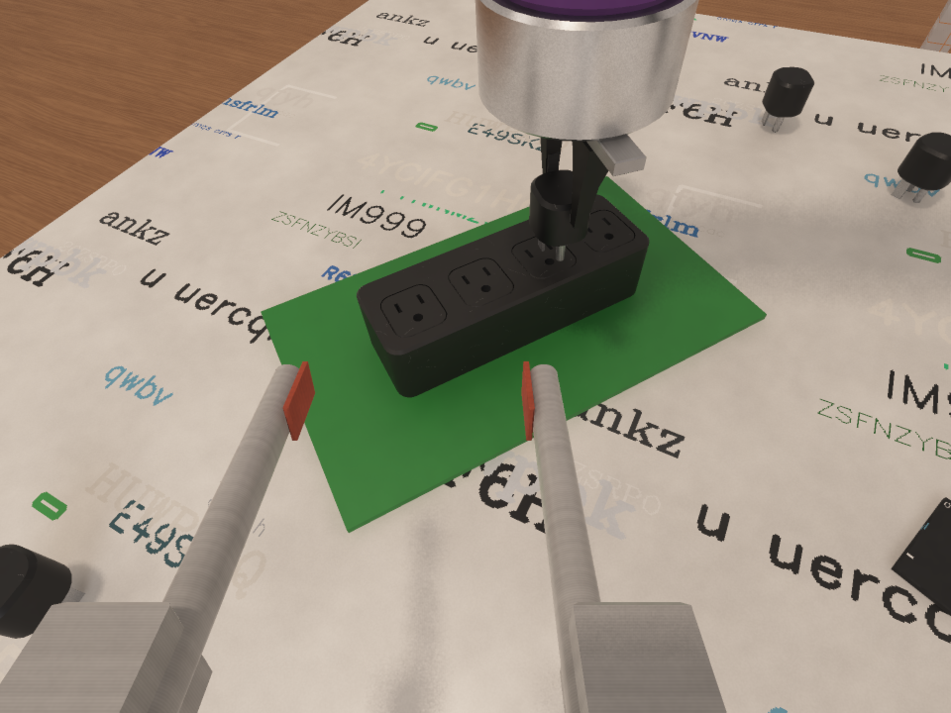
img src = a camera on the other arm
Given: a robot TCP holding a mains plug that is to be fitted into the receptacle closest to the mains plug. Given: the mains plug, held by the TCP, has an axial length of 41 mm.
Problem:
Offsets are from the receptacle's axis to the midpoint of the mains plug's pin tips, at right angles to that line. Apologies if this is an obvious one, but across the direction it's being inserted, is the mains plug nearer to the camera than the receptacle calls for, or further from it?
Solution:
nearer
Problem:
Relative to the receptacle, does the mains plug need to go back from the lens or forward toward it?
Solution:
Back from the lens, 2.4 mm.
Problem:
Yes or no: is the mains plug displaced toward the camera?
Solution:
Yes
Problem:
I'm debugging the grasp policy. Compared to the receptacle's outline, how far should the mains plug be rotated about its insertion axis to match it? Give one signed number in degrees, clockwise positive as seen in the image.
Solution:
-12°
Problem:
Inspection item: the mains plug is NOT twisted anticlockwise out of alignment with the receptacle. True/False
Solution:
True
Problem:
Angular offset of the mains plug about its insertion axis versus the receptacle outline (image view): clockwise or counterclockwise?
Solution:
clockwise
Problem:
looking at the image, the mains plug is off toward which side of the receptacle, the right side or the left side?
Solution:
the right side
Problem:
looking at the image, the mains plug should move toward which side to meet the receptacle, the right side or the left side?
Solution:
the left side
